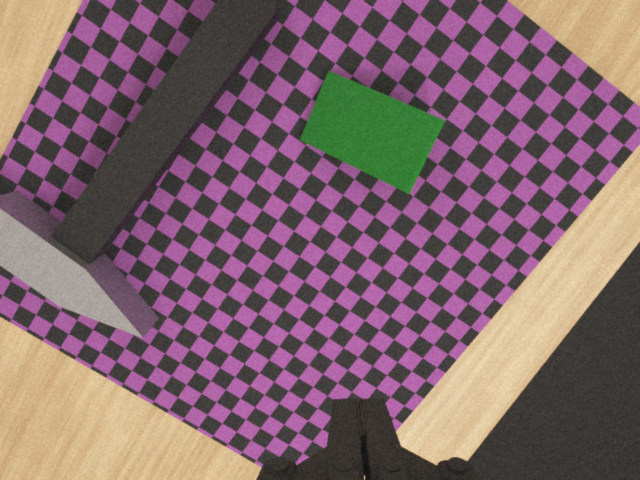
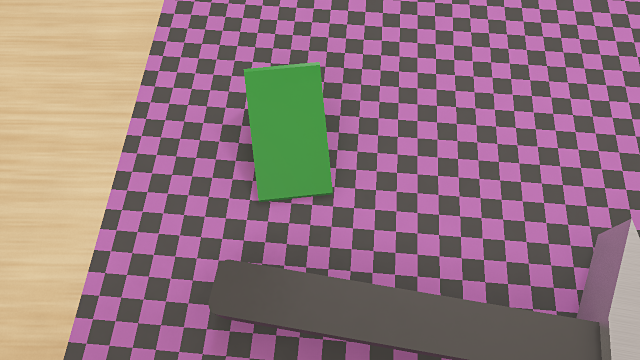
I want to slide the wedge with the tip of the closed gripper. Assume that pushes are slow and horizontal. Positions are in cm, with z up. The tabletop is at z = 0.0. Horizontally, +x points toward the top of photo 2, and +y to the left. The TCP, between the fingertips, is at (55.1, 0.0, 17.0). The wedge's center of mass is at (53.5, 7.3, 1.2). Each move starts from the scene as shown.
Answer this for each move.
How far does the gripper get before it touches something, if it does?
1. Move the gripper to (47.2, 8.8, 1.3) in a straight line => All the way
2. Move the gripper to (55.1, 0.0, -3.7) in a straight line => About 17.1 cm
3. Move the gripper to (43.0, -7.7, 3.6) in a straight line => All the way
